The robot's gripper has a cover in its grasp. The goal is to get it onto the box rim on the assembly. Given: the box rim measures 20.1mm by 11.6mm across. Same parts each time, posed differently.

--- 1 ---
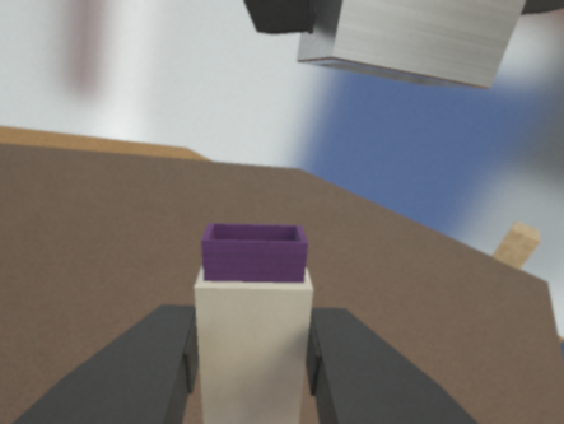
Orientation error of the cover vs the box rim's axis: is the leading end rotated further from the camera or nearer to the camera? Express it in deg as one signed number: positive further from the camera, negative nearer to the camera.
0.9

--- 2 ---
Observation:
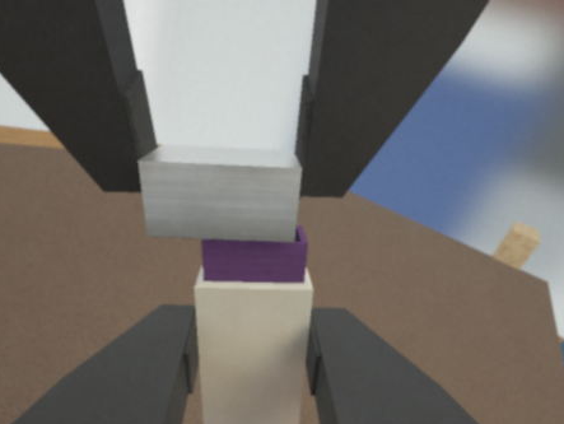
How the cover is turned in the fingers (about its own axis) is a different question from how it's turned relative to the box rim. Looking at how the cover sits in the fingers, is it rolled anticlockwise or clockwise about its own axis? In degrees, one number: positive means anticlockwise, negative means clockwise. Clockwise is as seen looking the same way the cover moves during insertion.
0.0
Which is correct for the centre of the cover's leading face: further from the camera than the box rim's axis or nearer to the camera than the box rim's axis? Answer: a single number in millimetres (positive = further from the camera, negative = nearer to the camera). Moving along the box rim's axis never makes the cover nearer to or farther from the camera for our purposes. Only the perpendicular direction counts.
0.4
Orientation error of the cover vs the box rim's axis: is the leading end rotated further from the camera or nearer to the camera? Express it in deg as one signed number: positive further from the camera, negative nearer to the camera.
2.6

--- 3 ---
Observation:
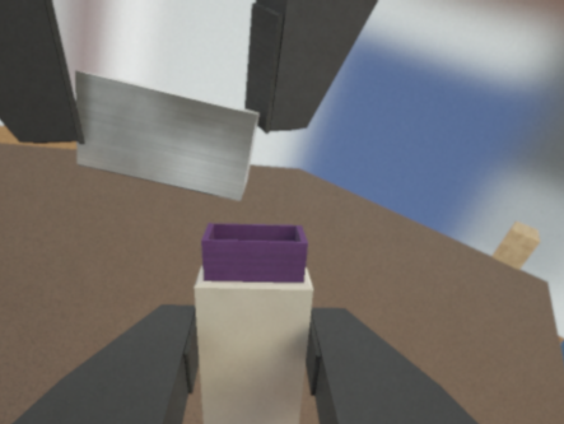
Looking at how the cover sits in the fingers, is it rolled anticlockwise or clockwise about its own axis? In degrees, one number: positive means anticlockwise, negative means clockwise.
-25.9
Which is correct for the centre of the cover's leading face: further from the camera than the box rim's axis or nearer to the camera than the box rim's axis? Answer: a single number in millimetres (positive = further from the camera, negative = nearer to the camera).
-0.4

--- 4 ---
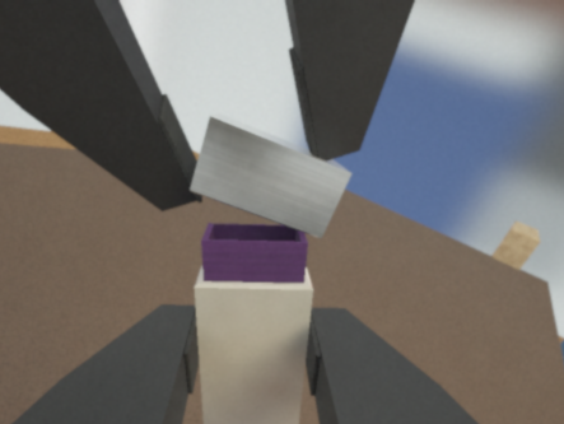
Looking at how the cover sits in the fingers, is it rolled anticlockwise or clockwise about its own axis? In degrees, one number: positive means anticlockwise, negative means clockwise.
2.3
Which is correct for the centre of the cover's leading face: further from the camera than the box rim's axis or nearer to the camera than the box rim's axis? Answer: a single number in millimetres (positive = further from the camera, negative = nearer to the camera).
5.3
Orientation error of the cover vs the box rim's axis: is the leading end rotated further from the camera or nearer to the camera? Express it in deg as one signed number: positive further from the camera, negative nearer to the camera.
0.0

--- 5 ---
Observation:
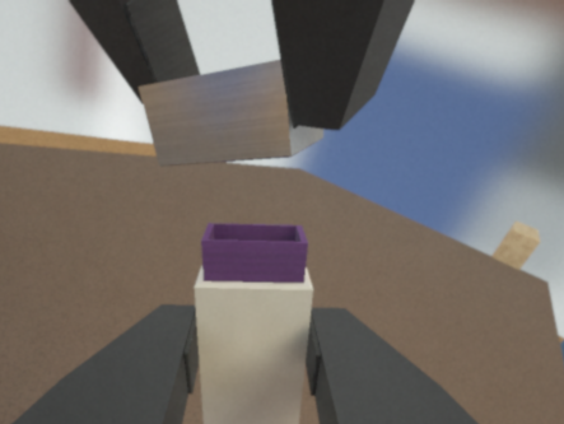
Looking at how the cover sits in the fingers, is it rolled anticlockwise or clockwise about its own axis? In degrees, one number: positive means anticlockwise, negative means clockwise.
15.6
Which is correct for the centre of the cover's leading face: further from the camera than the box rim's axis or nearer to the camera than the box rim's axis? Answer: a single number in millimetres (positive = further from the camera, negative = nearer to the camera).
2.9
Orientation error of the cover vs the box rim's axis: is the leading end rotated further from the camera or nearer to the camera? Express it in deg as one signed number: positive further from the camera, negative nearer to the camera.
1.4

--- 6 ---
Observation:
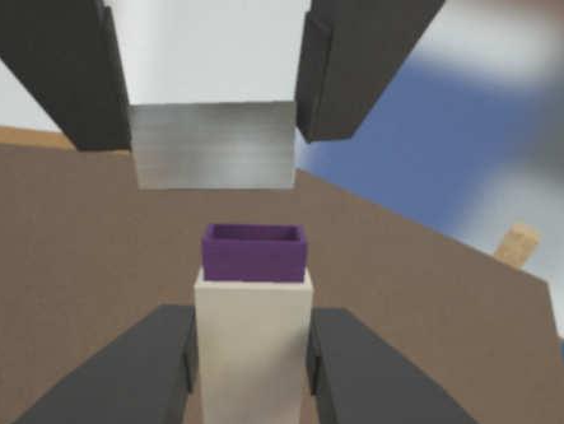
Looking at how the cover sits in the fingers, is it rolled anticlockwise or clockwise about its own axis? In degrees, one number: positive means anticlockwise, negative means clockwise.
-19.2
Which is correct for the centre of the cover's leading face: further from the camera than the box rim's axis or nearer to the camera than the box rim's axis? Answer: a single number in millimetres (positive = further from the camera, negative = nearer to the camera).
0.5
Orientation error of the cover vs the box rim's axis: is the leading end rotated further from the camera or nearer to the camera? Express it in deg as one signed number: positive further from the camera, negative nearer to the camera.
0.2

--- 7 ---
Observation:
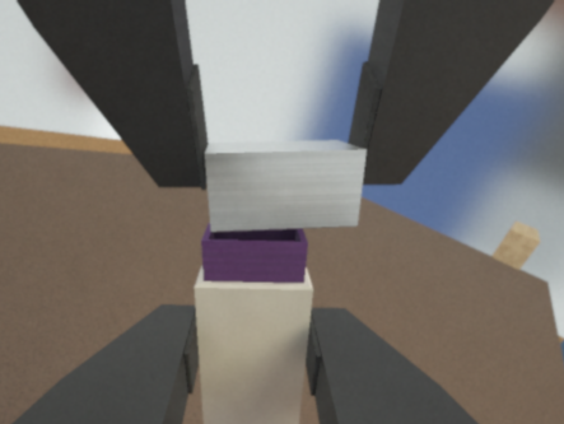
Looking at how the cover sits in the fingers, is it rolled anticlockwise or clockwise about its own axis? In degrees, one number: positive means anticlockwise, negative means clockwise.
4.4
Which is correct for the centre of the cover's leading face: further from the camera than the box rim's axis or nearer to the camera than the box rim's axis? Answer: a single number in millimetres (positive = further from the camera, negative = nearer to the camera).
0.8
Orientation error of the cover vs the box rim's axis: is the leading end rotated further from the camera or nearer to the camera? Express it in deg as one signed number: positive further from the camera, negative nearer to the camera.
0.2

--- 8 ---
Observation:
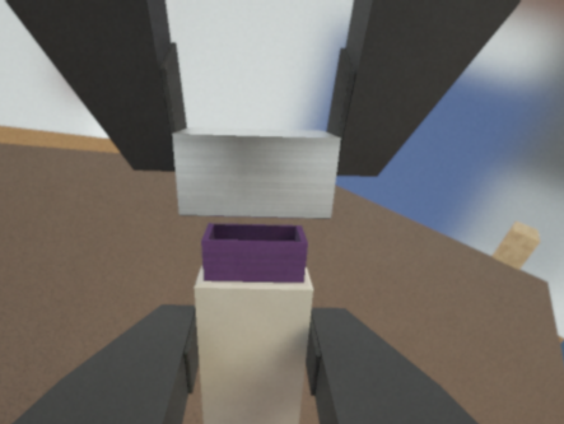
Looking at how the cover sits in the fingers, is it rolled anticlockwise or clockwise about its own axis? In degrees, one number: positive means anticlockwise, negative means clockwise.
0.0
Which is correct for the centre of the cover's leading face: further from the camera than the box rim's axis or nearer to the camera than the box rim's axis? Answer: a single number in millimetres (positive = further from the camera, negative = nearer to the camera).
0.0
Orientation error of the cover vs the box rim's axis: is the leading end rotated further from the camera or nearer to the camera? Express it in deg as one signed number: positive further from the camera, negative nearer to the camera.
0.0
